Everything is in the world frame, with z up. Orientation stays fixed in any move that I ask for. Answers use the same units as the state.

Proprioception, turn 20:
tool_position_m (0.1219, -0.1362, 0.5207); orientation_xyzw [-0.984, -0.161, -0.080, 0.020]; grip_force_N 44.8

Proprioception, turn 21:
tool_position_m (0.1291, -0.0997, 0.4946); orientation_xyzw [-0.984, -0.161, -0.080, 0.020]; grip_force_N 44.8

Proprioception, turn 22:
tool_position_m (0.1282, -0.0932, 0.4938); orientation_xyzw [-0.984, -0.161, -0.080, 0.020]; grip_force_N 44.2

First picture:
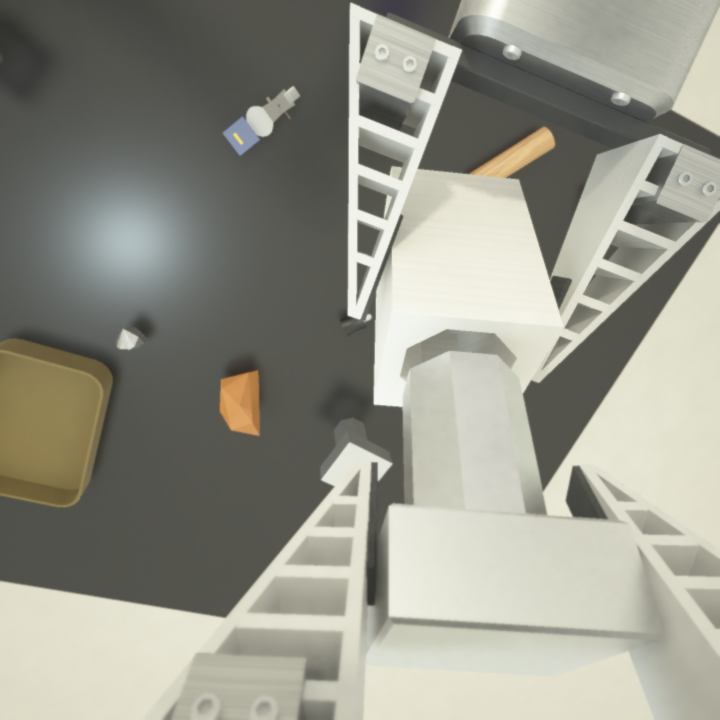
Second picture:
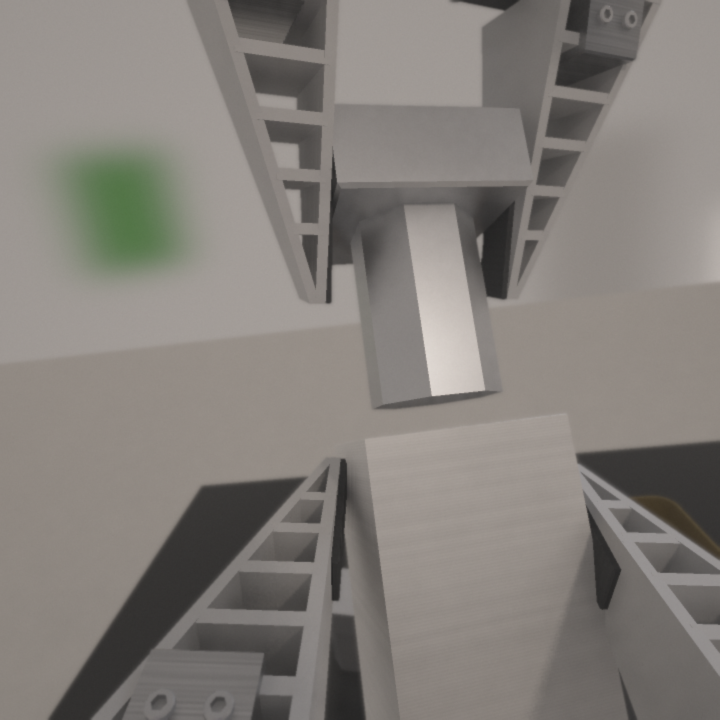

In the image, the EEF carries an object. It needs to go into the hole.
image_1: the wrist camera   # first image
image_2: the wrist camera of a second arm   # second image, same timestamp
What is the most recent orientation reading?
[-0.984, -0.161, -0.080, 0.020]

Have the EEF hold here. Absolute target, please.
(0.1282, -0.0932, 0.4938)
